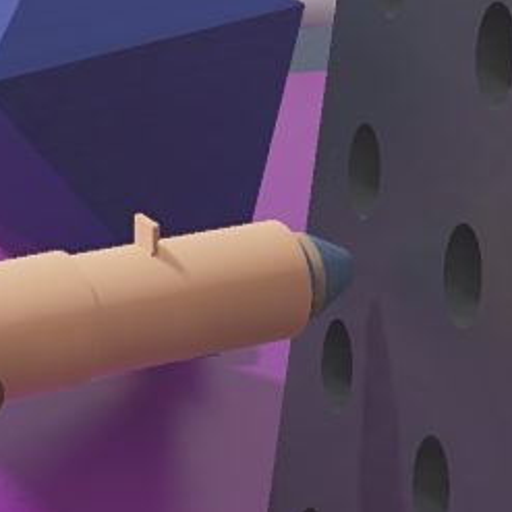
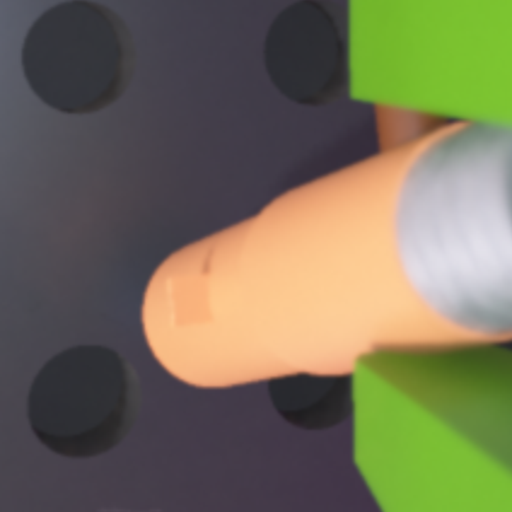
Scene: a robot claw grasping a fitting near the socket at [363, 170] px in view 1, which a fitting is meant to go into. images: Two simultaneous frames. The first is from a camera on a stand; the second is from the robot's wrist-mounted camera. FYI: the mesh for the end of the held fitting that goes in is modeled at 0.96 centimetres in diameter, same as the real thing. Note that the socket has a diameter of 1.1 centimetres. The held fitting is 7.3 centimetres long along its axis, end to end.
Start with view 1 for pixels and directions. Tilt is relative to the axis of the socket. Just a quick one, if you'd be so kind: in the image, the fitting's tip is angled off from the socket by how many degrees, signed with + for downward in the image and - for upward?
-10°

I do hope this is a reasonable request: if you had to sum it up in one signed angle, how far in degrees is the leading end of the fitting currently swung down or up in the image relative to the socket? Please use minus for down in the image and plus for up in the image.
+10°

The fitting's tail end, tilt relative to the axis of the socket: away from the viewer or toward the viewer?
toward

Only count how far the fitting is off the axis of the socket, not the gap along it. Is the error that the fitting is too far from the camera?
No
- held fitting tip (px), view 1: [344, 267]
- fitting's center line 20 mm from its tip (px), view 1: [189, 296]
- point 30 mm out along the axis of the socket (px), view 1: [108, 163]
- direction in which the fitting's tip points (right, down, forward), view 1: [0.86, -0.12, 0.50]
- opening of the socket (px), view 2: [85, 401]
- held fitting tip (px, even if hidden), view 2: [183, 322]
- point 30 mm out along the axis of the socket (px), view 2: [157, 487]
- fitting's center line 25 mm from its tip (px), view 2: [280, 293]
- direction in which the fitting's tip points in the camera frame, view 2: [-0.45, 0.25, 0.86]
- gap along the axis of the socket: 3.5 mm
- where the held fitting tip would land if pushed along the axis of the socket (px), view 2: [174, 316]
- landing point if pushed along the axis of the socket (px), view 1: [373, 268]
